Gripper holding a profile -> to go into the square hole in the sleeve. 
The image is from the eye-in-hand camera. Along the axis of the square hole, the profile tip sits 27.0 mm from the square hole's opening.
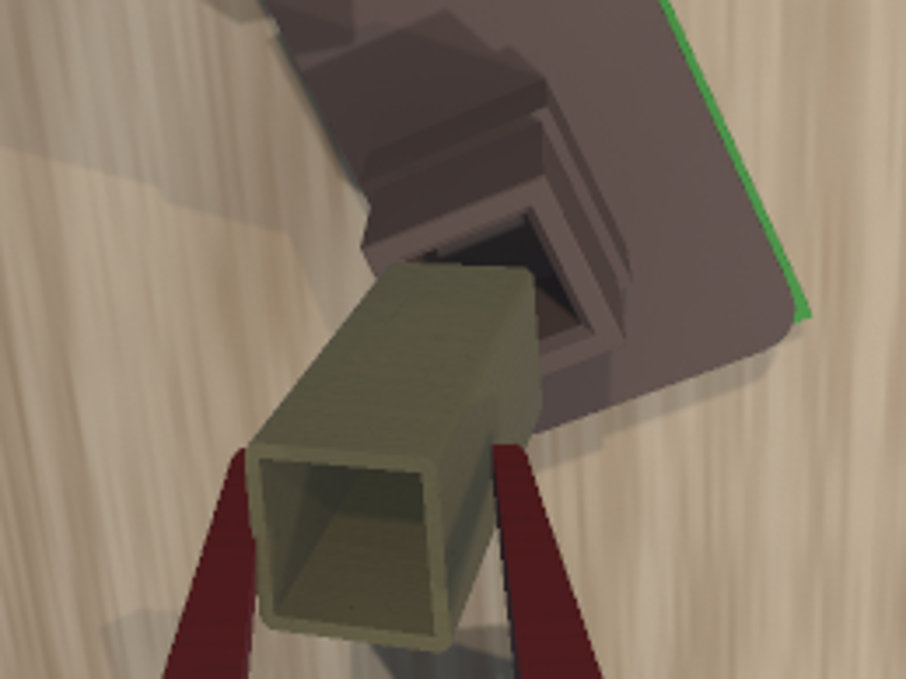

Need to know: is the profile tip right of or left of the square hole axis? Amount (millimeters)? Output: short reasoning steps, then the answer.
Tip at (463, 337), square hole at (493, 298)
Gap along the axis ≈ 27.0 mm
Pushed straight in, it lands at (470, 241)
Its miss has a component of 26.0 px left
Scale that way ≈ 6.59 px/mm
Offset = 26.0 / 6.59 = 3.9 mm
So: 3.9 mm left

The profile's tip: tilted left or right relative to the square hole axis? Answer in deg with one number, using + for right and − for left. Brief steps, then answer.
Tip at (463, 337)
30 mm back along its center line: (395, 457)
If it were straight, that would be at (451, 487)
The difference has a component of 57.5 px left
At about 9.14 px/mm, that's 57.5 / 9.14 = 6.3 mm
Its rear end leans asin(6.3 / 30) = 12° that way, so its tip points right
So: 12

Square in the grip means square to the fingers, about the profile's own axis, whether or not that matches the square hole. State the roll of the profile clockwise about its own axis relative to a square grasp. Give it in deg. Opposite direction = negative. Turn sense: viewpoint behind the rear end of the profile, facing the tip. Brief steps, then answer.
Across its tip, its midline runs from (390, 333) to (537, 342)
Square in the fingers, that would run from (390, 328) to (538, 347)
So it's rolled about 4° counterclockwise
So: -4

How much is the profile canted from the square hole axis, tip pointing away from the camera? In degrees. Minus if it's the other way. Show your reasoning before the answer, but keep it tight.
Tip at (463, 337)
30 mm back along its center line: (395, 457)
If it were straight, that would be at (451, 487)
The difference has a component of 19.7 px towards the camera
At about 7.97 px/mm, that's 19.7 / 7.97 = 2.5 mm
Its rear end leans asin(2.5 / 30) = 5° that way, so its tip points away from the camera
So: 5

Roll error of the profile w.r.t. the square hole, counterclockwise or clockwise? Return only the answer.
clockwise

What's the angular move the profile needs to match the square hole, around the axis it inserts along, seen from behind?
20 degrees counterclockwise

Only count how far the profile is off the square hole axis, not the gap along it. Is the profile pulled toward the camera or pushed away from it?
pulled

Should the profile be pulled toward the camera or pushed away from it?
pushed

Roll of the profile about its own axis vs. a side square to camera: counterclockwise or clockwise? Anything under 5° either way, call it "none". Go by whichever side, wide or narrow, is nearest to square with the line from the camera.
counterclockwise
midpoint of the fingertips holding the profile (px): (379, 457)
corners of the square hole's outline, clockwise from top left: (404, 265), (526, 217), (582, 330), (461, 375)
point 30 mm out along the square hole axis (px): (488, 415)
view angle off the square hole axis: 30°
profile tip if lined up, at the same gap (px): (489, 402)
